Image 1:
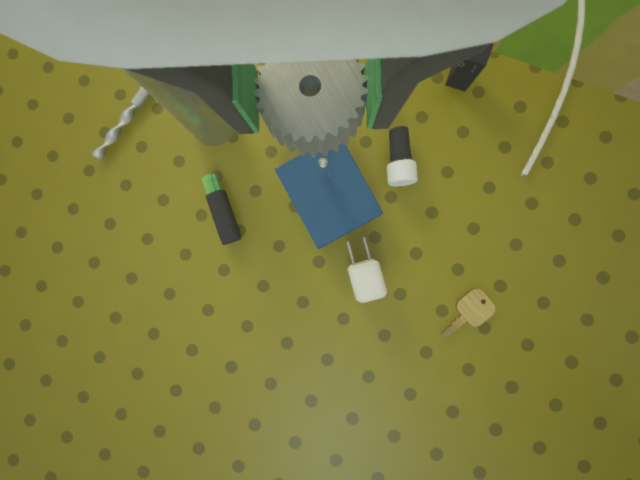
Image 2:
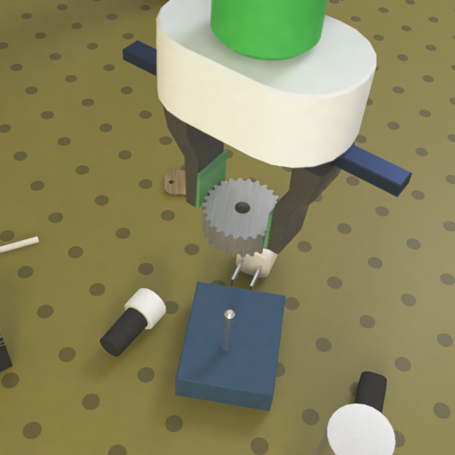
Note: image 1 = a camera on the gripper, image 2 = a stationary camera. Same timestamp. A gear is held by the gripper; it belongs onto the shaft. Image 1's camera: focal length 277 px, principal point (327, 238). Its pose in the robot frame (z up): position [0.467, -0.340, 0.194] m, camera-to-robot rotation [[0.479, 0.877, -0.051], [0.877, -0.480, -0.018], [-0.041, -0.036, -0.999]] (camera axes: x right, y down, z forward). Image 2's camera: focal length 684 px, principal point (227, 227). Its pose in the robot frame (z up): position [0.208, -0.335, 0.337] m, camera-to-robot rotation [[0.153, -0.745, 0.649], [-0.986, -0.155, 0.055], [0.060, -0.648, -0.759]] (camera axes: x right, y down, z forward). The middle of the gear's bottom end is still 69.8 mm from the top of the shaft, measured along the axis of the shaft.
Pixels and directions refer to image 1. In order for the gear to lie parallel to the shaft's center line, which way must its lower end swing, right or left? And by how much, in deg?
1° left
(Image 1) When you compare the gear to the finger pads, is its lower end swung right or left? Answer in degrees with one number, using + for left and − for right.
-2
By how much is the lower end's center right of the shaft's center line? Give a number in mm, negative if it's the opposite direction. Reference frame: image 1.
1
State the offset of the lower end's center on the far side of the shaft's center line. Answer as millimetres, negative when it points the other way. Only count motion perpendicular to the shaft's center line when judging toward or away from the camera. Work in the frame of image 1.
-2
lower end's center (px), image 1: (314, 108)
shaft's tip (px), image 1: (322, 161)
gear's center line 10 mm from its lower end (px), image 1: (311, 92)
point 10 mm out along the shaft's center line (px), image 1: (321, 156)
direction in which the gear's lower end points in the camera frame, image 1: [0.06, 0.07, 1.00]
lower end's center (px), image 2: (240, 225)
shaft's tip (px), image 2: (229, 312)
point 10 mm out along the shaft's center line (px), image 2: (231, 301)
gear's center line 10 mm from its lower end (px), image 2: (241, 212)
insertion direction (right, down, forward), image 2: [-0.06, 0.65, 0.76]
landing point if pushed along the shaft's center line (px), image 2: (230, 308)
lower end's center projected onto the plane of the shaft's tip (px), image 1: (324, 165)
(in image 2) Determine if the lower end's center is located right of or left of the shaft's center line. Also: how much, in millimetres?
0 mm
